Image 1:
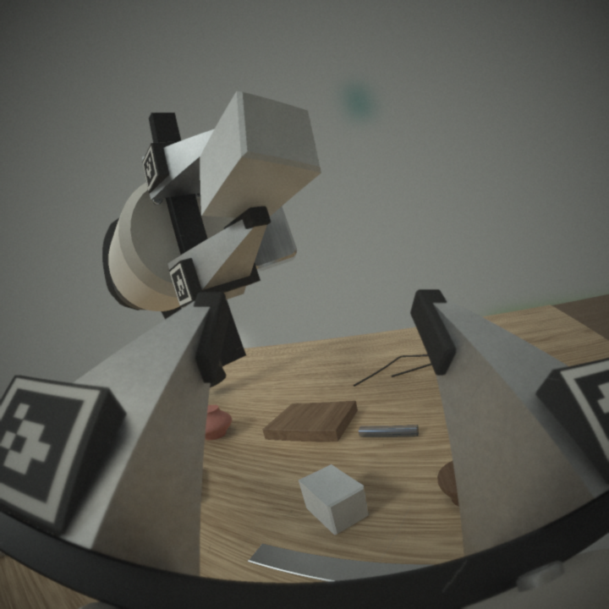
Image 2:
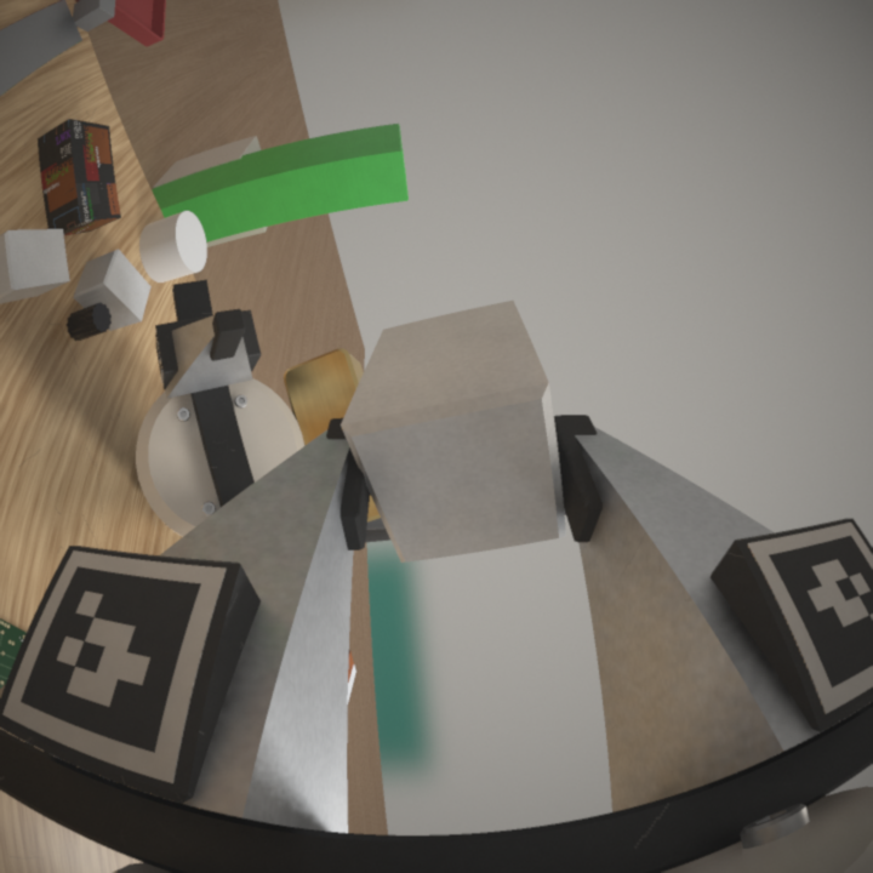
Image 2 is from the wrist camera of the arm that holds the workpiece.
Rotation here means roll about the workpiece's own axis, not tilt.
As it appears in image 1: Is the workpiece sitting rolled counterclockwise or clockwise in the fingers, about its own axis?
Clockwise

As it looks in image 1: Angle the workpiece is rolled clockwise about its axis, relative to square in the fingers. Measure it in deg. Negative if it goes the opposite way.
14.4

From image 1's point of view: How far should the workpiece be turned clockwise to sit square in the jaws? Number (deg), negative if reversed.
-14.4

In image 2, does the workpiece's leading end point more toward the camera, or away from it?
Away
